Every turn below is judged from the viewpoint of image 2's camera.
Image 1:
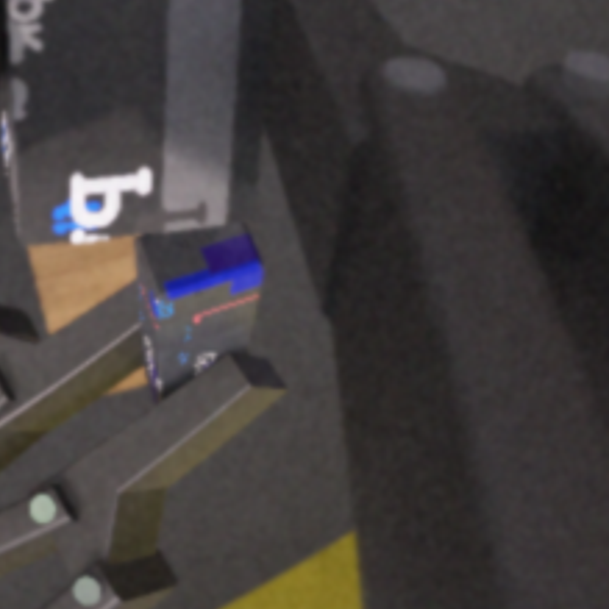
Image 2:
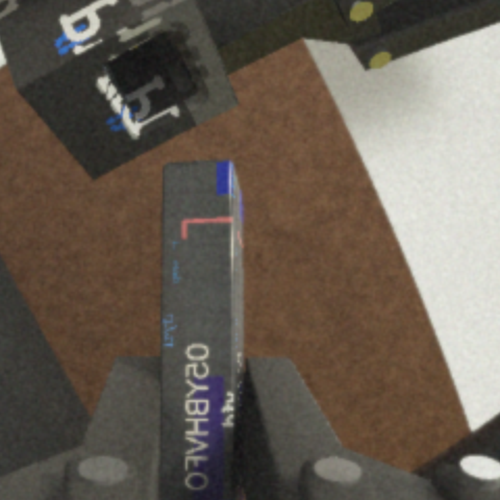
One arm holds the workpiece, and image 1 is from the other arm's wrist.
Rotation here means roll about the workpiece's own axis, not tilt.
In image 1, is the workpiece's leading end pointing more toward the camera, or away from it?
Toward
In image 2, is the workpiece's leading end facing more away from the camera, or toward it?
Away
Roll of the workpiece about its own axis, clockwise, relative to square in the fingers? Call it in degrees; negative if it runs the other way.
-11.2
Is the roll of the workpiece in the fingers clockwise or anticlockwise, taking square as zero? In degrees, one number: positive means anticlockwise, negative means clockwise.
11.2
